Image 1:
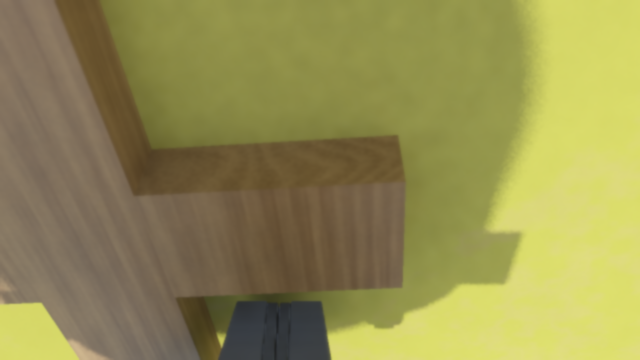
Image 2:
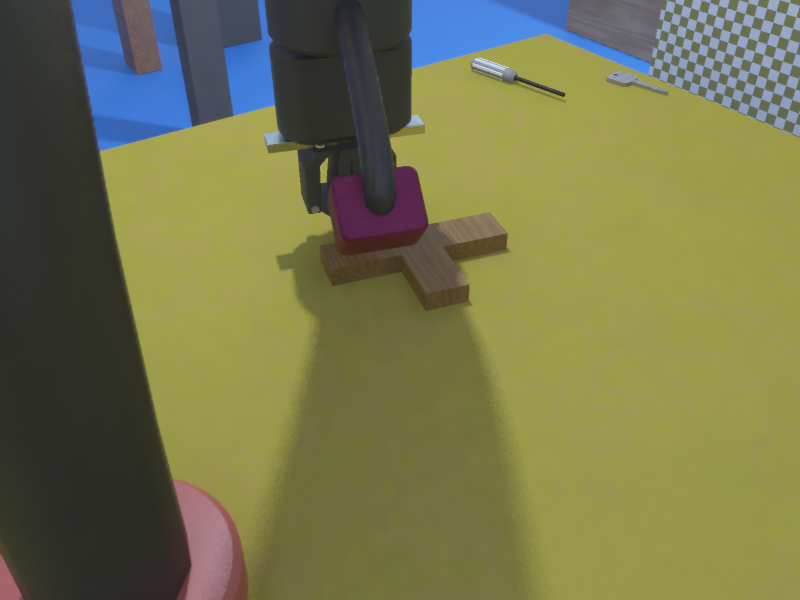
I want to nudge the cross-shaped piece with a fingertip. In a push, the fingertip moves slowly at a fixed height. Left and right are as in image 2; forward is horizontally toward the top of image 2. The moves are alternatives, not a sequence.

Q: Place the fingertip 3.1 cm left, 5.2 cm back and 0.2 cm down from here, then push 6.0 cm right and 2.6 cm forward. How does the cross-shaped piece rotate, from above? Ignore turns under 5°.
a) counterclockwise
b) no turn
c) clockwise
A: b

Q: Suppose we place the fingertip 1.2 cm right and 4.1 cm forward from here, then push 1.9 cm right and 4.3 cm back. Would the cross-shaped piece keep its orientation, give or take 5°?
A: Yes.

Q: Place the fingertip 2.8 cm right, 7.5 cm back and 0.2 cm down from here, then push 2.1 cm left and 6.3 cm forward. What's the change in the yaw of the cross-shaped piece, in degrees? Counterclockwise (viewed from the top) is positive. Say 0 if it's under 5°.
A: -30

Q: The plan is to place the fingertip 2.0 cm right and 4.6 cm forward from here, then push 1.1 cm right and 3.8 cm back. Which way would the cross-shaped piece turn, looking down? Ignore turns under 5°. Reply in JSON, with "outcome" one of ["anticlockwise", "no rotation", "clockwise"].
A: {"outcome": "no rotation"}

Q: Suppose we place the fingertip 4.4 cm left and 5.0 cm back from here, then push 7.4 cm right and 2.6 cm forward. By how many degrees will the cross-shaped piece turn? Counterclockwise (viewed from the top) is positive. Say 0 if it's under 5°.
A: 0

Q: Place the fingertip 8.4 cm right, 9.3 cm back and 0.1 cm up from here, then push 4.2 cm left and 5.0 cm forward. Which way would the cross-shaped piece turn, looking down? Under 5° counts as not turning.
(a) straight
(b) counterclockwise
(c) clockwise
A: c

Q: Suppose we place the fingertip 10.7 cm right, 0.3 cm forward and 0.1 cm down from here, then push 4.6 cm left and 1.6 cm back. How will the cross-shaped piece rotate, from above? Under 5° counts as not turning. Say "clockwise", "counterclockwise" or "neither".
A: neither
